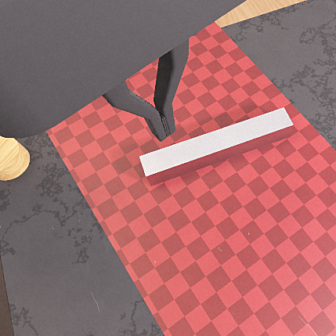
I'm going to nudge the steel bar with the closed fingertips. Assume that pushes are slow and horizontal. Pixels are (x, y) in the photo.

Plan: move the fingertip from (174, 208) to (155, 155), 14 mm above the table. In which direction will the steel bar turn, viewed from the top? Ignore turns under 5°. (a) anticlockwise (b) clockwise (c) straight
b
